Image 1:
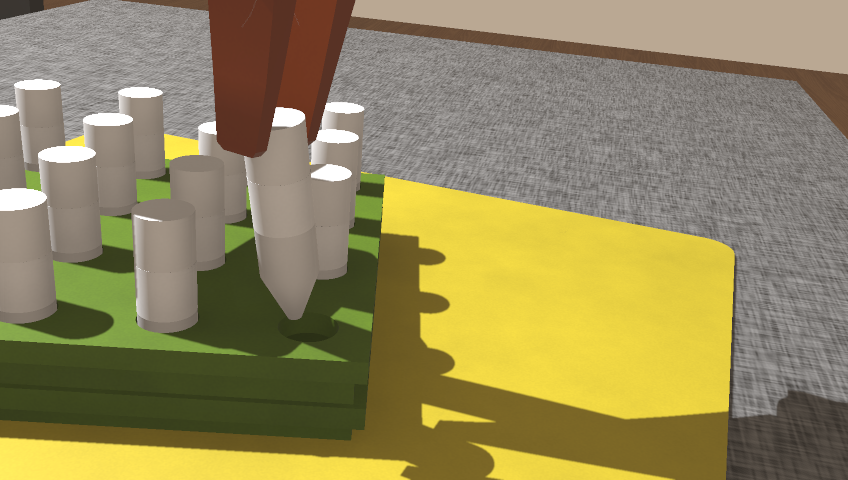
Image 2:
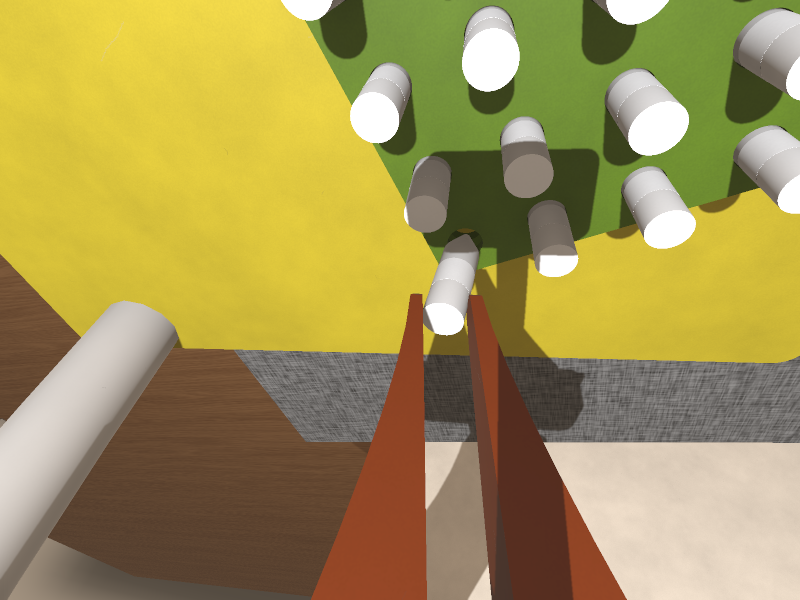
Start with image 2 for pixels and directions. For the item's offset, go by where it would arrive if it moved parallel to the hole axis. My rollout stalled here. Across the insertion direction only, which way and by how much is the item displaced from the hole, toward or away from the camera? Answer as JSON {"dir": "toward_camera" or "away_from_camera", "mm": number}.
{"dir": "toward_camera", "mm": 4.6}
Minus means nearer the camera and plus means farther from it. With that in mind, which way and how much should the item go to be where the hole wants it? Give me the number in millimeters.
+4.6 mm
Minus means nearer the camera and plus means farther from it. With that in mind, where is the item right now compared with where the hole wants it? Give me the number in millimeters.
-4.6 mm
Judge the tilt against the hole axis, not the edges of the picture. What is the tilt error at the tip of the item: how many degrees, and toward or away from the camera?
3° away from the camera
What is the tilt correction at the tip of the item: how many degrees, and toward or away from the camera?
3° toward the camera
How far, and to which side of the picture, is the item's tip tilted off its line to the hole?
7° to the right
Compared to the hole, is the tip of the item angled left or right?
Right.
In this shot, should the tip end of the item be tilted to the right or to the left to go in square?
It should be tilted to the left.
